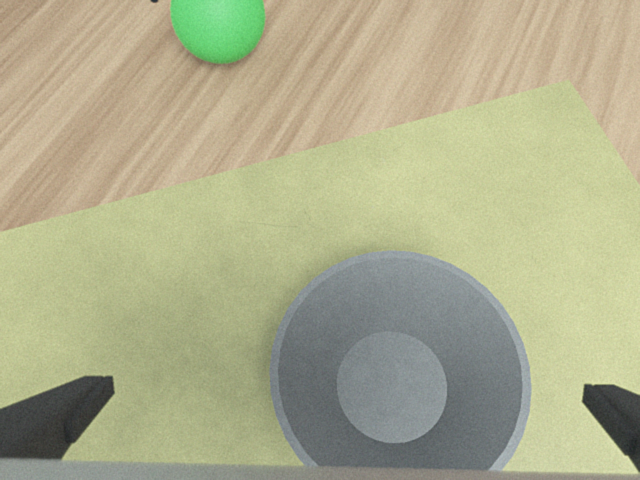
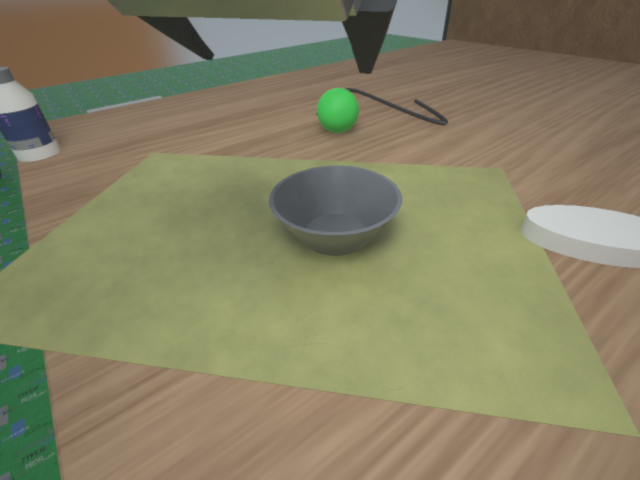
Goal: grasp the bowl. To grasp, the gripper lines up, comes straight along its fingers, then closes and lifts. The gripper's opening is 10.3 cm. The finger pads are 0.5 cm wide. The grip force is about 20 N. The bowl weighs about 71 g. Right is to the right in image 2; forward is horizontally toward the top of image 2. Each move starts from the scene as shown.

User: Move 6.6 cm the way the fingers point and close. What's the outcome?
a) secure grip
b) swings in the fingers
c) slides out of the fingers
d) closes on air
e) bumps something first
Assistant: d

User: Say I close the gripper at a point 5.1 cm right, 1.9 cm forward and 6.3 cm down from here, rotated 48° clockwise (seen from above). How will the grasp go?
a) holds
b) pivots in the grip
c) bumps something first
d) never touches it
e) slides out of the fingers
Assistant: d

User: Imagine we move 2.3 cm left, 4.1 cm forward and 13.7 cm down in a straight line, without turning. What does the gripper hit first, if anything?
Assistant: The bowl

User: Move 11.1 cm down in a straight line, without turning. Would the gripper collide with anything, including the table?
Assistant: Yes.
